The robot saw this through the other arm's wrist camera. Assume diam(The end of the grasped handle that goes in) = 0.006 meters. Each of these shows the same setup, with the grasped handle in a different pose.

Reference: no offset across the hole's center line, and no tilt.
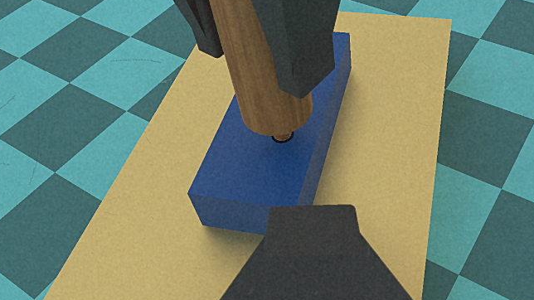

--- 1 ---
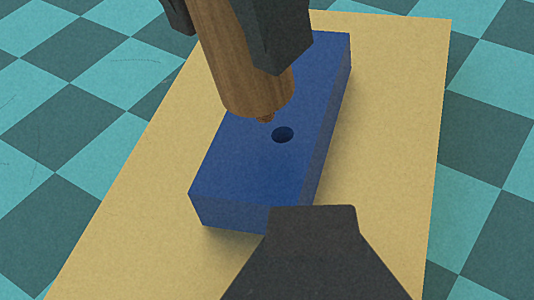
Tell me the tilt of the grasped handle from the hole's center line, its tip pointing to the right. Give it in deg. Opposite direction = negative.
+2

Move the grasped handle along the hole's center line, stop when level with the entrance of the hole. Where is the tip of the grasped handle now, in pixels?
[270, 137]

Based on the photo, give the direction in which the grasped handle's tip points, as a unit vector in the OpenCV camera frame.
[0.09, 0.64, 0.76]

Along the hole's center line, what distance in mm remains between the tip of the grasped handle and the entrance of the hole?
9.7 mm

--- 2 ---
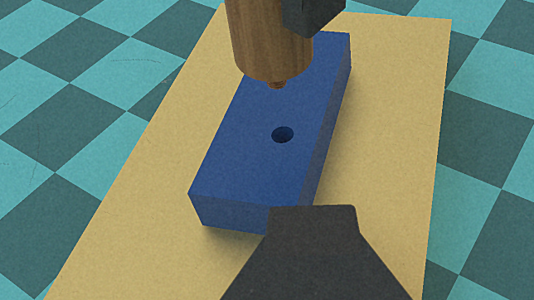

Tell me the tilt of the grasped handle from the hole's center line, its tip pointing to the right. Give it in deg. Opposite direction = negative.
-4

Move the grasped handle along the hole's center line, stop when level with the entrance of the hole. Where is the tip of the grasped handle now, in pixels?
[286, 130]

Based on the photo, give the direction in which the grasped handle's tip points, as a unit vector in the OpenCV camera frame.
[-0.02, 0.62, 0.79]

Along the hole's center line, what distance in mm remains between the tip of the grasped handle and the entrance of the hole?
20.9 mm

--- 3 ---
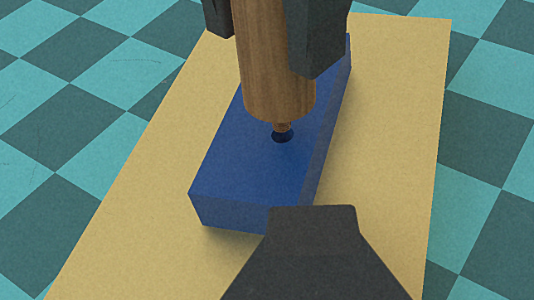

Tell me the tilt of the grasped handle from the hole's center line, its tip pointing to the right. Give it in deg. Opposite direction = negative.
-6

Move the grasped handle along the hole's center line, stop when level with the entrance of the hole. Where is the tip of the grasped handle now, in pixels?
[283, 134]

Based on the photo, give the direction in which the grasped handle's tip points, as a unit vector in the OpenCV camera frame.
[-0.02, 0.72, 0.69]

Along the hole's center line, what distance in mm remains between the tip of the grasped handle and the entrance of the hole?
3.6 mm

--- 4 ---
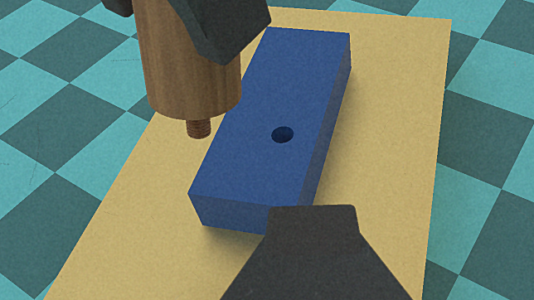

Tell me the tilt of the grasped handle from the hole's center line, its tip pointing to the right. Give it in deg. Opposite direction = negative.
-11

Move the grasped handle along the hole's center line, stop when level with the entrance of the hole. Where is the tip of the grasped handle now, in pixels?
[224, 197]

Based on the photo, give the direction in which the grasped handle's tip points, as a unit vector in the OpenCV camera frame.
[-0.07, 0.80, 0.60]

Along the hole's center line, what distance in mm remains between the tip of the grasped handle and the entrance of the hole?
28.4 mm

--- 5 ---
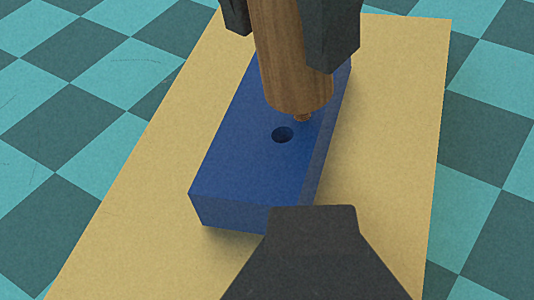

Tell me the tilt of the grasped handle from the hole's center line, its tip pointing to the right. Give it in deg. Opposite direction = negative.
-2

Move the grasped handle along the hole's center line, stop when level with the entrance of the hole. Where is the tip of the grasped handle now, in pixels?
[302, 117]

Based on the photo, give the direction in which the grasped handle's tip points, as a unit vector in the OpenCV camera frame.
[0.04, 0.67, 0.74]

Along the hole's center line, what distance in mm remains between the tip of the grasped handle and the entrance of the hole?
1.0 mm

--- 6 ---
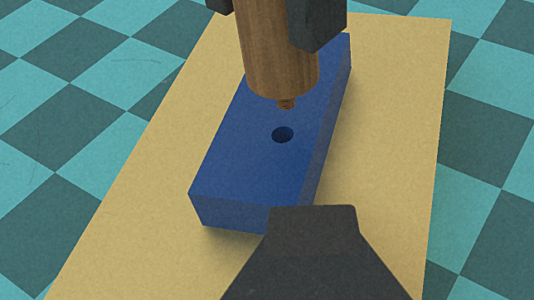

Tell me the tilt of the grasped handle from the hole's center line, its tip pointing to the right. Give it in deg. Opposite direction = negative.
-3

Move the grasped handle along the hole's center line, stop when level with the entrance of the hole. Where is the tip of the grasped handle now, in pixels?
[290, 124]

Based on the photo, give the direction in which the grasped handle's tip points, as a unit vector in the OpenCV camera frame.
[0.02, 0.70, 0.71]

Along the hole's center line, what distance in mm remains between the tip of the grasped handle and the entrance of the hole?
9.3 mm

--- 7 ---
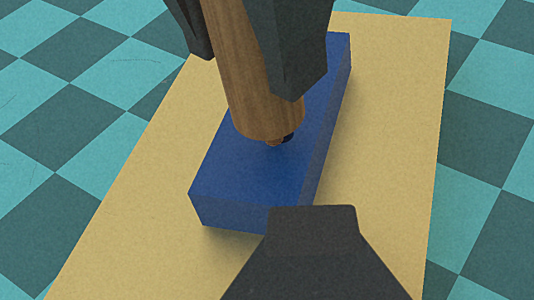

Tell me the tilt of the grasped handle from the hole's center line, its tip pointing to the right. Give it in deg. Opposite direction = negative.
-1

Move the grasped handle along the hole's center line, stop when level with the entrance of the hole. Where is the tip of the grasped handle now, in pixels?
[274, 142]

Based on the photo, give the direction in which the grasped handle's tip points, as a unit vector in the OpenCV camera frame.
[0.05, 0.68, 0.74]

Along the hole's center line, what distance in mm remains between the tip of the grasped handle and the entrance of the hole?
1.4 mm
